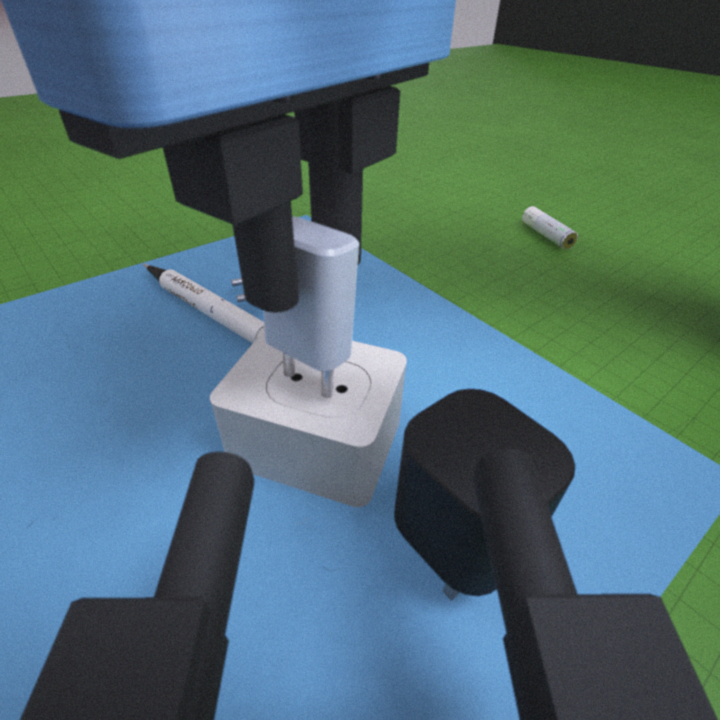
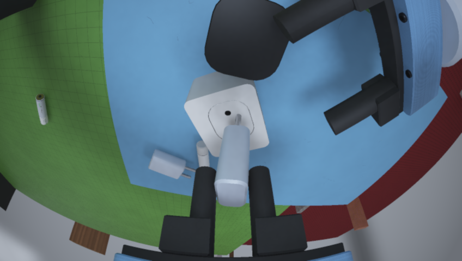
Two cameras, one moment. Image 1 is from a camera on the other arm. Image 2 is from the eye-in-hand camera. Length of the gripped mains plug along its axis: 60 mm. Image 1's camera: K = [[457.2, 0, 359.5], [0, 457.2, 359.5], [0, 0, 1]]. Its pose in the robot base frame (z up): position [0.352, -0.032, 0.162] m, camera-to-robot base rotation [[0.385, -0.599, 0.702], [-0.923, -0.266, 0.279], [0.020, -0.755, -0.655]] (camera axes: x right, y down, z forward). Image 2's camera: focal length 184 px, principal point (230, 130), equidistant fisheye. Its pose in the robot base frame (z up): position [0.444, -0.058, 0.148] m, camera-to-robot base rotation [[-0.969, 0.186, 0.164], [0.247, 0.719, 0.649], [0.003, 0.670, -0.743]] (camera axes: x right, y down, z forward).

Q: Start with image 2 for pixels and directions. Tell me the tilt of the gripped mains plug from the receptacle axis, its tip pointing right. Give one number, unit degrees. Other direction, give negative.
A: 6
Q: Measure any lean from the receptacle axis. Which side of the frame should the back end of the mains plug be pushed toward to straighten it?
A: Right
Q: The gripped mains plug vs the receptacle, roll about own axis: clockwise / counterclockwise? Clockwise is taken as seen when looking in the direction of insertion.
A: Clockwise
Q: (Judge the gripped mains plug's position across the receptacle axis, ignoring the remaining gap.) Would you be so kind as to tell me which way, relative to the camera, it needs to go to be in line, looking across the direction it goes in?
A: Toward the camera
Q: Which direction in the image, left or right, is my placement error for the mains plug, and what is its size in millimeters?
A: Right, 5 mm
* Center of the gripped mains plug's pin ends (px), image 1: (307, 384)
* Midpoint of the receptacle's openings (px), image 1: (318, 383)
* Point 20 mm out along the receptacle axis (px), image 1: (316, 343)
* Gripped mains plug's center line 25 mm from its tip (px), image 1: (307, 329)
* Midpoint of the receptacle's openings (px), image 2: (231, 122)
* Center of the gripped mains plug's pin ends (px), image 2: (238, 125)
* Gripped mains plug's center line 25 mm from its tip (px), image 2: (235, 149)
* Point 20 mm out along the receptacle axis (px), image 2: (231, 140)
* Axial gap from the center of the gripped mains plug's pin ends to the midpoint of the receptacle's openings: 2 mm
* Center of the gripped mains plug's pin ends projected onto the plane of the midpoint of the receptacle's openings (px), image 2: (238, 123)
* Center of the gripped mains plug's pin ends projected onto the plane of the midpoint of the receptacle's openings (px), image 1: (308, 389)
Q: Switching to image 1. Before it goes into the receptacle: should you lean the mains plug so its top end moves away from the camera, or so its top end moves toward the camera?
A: toward
